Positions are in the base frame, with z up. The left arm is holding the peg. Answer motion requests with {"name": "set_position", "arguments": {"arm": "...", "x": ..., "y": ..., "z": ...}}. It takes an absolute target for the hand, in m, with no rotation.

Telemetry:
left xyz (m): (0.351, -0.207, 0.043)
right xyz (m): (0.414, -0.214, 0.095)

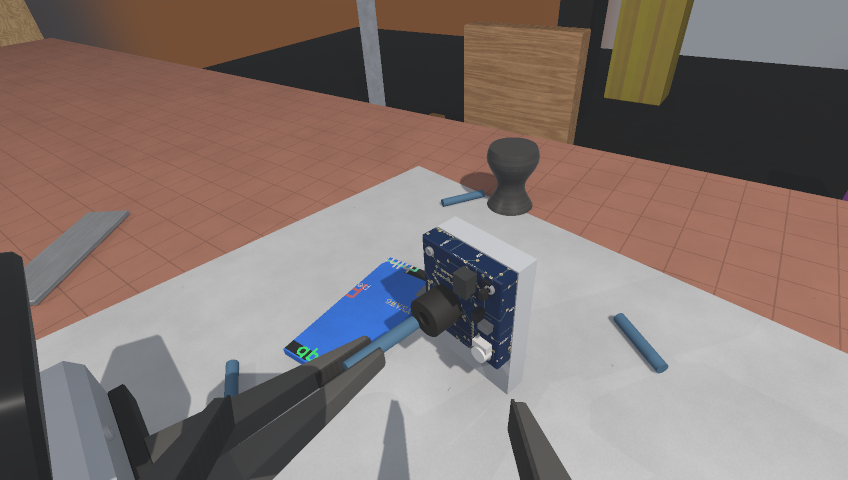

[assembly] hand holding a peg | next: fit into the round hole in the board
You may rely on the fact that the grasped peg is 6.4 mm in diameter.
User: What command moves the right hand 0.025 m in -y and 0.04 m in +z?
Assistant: {"name": "set_position", "arguments": {"arm": "right", "x": 0.414, "y": -0.239, "z": 0.135}}
